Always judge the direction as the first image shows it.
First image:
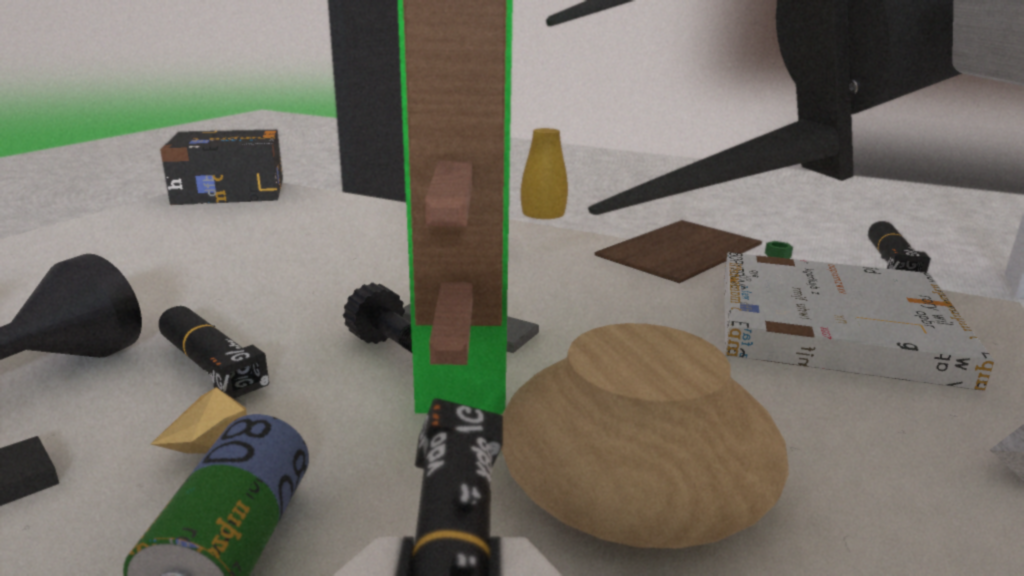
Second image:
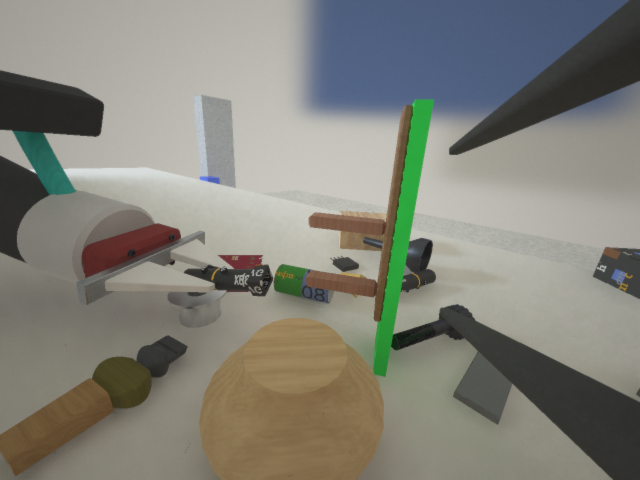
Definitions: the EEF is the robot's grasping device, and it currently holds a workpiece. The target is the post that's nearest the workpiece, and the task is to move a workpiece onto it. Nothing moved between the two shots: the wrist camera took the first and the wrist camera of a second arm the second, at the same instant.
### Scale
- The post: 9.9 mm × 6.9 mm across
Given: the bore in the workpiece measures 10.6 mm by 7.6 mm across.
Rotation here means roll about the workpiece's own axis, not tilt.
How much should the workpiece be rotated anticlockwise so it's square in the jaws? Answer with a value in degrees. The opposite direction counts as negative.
18
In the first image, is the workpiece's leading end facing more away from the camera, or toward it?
Away
